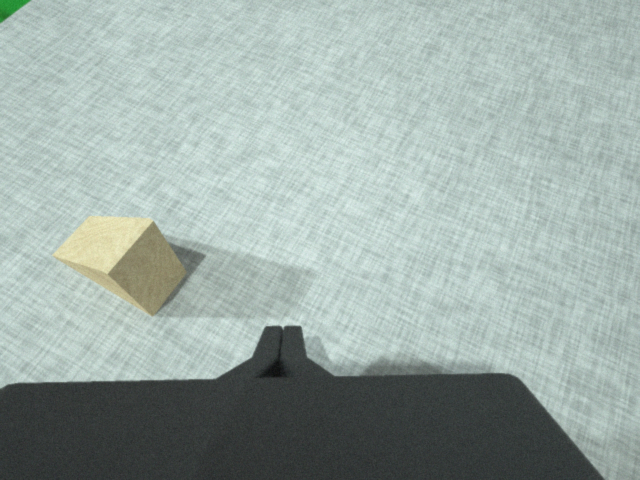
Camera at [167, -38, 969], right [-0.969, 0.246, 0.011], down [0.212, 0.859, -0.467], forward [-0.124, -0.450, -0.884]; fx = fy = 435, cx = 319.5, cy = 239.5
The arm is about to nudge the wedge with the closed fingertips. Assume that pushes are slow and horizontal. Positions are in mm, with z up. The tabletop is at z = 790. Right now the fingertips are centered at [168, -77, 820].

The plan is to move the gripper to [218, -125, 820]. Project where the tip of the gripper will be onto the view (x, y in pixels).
[126, 254]

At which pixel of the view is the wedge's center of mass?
[121, 258]

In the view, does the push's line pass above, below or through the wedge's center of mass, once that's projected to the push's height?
Through it

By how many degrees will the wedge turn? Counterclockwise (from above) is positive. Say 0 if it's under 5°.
0

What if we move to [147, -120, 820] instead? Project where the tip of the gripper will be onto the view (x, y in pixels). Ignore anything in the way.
[312, 227]

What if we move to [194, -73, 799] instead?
[220, 385]

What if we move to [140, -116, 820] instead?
[331, 232]

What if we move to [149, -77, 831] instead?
[338, 321]
